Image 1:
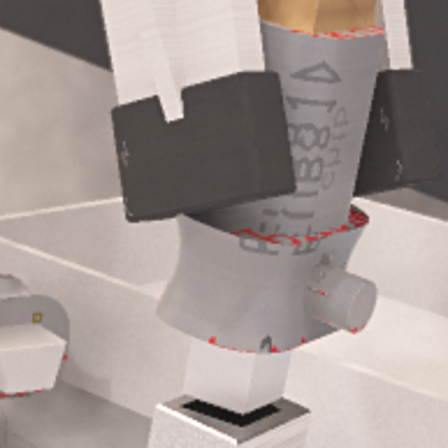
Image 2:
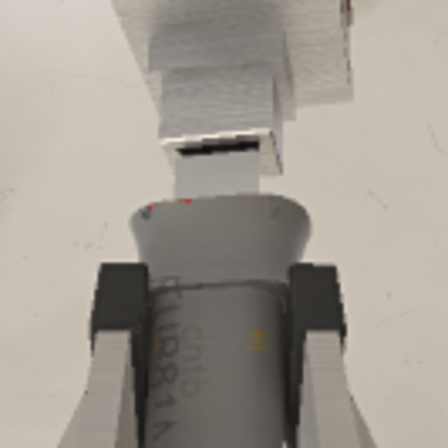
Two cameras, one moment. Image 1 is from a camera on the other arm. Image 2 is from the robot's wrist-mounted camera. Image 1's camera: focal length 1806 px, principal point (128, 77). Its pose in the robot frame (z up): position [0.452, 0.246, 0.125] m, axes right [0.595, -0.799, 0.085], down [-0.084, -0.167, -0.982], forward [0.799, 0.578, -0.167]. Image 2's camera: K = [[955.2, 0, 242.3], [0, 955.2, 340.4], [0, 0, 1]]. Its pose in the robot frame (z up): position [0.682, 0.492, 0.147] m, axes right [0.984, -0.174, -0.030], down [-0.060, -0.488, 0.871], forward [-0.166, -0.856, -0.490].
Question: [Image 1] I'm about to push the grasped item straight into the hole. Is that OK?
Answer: Yes. It's lined up and straight, so slide it straight in.
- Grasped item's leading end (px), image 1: (236, 395)
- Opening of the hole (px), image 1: (235, 406)
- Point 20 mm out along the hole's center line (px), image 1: (262, 269)
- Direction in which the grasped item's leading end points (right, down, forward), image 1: [-0.17, 0.96, 0.23]
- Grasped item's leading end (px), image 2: (222, 167)
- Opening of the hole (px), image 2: (222, 159)
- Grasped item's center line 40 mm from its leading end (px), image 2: (217, 390)
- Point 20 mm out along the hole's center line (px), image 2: (220, 264)
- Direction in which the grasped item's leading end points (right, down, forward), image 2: [0.01, -0.92, 0.40]
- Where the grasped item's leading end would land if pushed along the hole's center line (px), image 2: (222, 159)
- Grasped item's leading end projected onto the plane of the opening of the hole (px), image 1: (234, 406)
